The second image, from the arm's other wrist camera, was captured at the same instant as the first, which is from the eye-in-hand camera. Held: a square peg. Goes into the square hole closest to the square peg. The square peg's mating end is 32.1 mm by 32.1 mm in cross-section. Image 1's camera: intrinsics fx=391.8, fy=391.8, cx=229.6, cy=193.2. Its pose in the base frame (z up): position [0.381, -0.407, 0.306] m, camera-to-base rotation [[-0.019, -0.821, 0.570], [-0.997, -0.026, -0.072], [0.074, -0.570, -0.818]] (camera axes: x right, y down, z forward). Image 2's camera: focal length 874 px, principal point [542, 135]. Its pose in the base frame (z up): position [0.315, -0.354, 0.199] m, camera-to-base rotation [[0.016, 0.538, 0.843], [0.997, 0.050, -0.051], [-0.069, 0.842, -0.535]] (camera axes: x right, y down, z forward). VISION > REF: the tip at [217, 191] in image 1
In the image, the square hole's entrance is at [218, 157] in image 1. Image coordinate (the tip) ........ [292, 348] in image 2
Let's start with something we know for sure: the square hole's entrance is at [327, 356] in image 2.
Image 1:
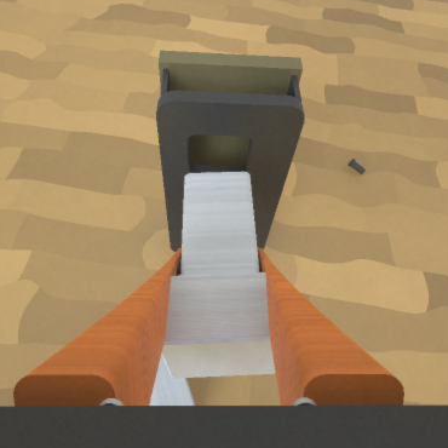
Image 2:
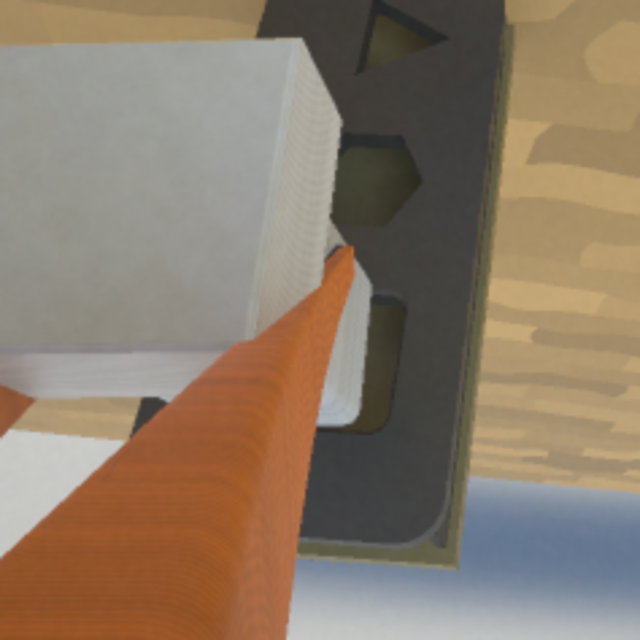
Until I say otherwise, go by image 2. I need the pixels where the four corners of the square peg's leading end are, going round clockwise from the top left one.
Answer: [234, 282], [369, 280], [355, 420], [210, 422]

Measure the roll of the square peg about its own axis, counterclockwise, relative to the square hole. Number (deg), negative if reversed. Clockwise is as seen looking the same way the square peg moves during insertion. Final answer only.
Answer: 4

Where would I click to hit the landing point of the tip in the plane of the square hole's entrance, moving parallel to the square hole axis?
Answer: [324, 390]

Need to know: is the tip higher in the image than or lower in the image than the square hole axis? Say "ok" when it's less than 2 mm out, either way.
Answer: lower

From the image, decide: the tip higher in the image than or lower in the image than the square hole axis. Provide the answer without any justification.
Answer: lower

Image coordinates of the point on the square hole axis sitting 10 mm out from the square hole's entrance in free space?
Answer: [318, 342]

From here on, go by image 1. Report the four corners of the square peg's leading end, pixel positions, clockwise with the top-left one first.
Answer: [186, 173], [248, 171], [246, 208], [190, 210]

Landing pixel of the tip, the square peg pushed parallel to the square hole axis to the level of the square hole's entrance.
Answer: [217, 147]

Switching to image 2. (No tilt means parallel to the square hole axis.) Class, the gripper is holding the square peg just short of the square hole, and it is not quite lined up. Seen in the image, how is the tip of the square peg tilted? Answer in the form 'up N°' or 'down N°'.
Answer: up 4°
